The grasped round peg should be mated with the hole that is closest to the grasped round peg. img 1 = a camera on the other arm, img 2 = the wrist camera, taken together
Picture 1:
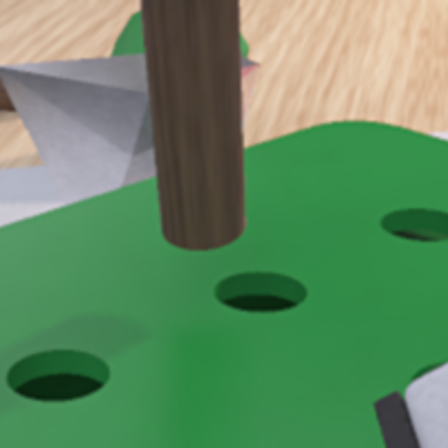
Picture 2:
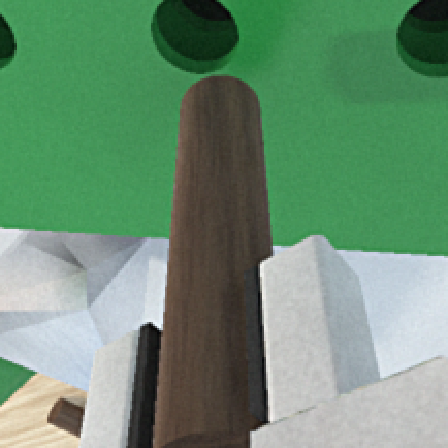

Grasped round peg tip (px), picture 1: (203,226)
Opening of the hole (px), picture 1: (260,291)
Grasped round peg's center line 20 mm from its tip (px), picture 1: (197,127)
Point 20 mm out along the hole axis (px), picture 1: (266,190)
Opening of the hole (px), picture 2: (194,34)
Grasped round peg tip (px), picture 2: (220,112)
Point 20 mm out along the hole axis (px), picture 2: (173,93)
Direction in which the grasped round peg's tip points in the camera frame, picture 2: [0.00, -0.70, 0.71]
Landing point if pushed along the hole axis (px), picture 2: (230,77)
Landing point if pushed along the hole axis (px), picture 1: (202,285)
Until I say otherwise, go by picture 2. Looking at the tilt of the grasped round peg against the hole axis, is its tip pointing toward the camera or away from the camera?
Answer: Away
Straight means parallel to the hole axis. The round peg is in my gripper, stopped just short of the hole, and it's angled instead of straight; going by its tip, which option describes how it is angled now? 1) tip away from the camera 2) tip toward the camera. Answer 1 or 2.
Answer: 1
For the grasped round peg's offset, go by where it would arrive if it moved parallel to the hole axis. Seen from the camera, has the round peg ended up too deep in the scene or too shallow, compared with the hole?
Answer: Too deep
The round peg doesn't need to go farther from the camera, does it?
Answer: No, it doesn't.
